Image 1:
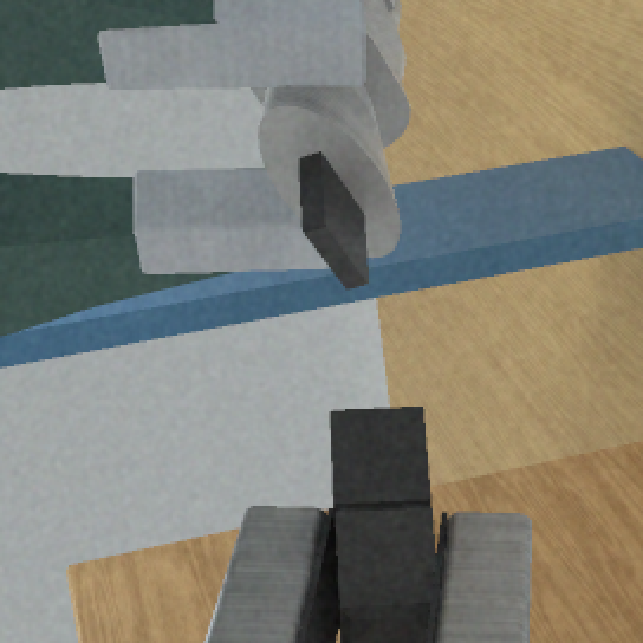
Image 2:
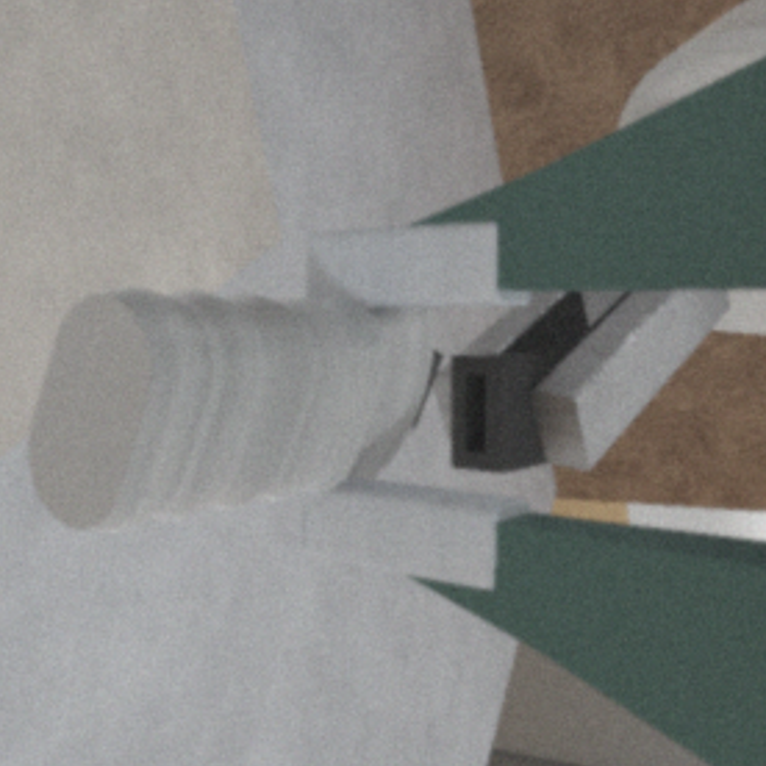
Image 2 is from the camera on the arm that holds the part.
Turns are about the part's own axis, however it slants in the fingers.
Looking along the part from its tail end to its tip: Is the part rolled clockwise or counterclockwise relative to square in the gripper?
clockwise
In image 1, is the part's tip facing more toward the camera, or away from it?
toward
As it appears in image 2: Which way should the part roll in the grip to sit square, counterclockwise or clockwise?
counterclockwise
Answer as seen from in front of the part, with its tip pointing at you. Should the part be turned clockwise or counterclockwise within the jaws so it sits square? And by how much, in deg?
clockwise, 23°
